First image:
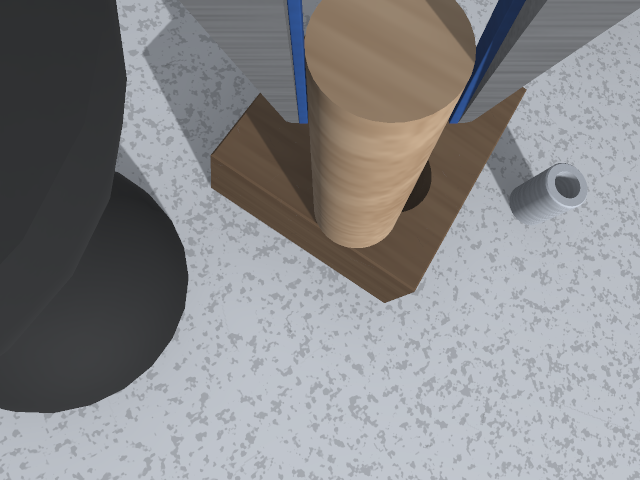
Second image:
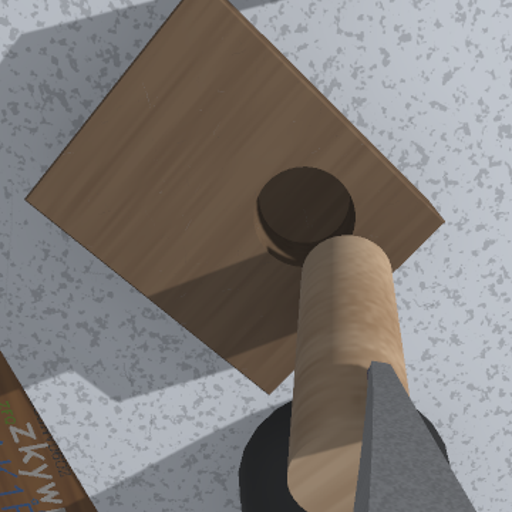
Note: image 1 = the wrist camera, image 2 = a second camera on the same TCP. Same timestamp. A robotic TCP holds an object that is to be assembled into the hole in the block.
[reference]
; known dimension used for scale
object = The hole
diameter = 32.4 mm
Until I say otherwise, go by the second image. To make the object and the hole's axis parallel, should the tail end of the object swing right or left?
Right
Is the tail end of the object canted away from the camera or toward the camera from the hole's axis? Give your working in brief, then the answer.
If it were straight, the object would be seen about 18° from end-on
It's seen about 30° from end-on
Its tail end leans 30 - 18 = 12° away from the camera, so its tip points toward the camera
=> Away
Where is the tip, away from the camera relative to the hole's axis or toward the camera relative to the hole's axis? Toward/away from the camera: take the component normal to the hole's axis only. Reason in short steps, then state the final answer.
The second image: tip at (346, 276), hole at (304, 218)
The first image: tip at (356, 207), hole at (390, 170)
Let g be the gap along the axis, d the offset away from the second image's camera, and s the offset to the right in the second image
s ≈ 11.4 mm
In the second image it looks 18.4 mm out along the axis: 0.23 g + 0.97 d - 0.11 s = 18.4
In the first image it looks -17.0 mm out along the axis: 0.5 g - 0.74 d - 0.46 s = -17.0
Solving: g = 4.8 mm, d = 19.1 mm
=> Away
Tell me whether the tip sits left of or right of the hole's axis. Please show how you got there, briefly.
Tip at (346, 276), hole at (304, 218)
Gap along the axis ≈ 4.8 mm
Pushed straight in, it lands at (346, 271)
Its miss has a component of 35.2 px right
Scale that way ≈ 3.09 px/mm
Offset = 35.2 / 3.09 = 11.4 mm
=> Right
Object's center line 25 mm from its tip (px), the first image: (361, 180)
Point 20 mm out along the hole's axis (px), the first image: (411, 147)
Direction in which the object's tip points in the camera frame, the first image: [0.00, 0.23, 0.97]
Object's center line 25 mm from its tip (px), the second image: (348, 318)
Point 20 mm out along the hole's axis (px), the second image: (304, 234)
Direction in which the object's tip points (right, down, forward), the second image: [0.00, -0.57, 0.82]
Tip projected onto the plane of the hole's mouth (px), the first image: (352, 211)
